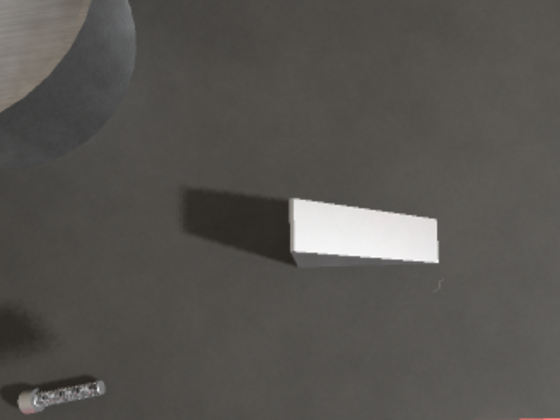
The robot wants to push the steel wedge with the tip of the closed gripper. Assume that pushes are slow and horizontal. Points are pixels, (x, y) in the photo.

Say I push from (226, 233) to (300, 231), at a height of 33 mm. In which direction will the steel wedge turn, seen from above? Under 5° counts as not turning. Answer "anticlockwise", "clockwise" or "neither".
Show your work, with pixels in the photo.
In the photo, it goes mostly right.
The center of mass is at (347, 238). Projected to the push's height, it's at (349, 230).
The push's line passes through the center of mass.
Pushing right, through the center of mass, slides it with almost no turn.
Answer: neither
